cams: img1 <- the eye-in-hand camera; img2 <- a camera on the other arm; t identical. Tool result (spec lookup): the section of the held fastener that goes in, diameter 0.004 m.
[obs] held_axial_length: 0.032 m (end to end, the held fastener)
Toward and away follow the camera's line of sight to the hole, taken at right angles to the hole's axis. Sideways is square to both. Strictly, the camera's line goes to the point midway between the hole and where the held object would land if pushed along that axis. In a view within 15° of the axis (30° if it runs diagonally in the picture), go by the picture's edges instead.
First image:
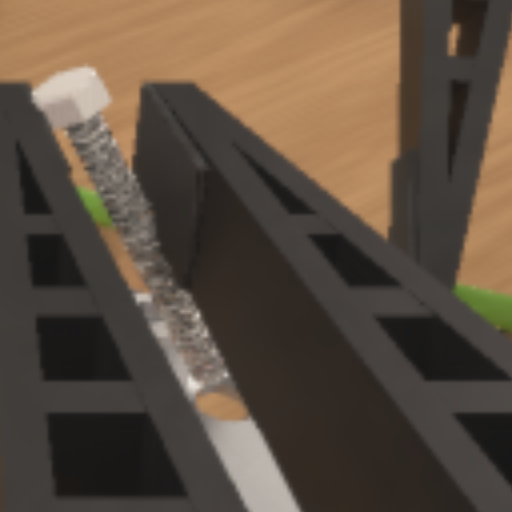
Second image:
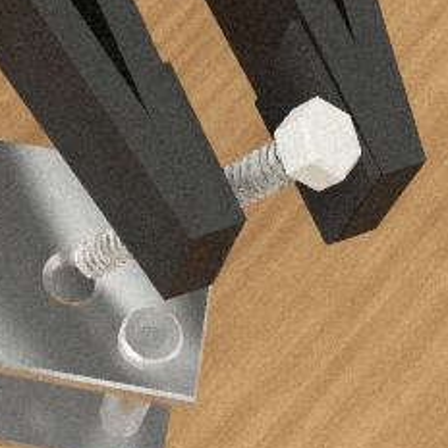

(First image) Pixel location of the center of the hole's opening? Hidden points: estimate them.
(222, 395)
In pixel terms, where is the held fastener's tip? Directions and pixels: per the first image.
(212, 372)
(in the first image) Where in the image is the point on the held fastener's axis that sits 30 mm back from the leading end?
(71, 100)
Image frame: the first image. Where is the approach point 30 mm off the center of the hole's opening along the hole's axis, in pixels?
(263, 133)
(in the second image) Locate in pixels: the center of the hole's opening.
(74, 277)
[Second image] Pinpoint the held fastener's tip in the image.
(89, 261)
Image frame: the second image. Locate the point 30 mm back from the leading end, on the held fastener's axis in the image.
(315, 145)
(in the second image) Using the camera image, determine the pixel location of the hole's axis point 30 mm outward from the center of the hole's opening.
(114, 101)
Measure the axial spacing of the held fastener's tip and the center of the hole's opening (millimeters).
3 mm
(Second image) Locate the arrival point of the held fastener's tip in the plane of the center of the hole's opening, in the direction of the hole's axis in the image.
(86, 274)
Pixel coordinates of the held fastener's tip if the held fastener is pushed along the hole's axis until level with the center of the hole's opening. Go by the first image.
(209, 394)
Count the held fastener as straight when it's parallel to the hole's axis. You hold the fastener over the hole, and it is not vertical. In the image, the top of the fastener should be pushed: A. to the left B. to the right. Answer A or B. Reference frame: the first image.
B
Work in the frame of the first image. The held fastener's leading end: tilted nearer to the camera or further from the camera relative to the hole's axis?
Nearer
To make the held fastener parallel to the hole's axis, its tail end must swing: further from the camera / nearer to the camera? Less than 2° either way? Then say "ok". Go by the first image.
Nearer
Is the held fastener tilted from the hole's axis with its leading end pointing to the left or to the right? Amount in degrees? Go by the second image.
Left, 31°
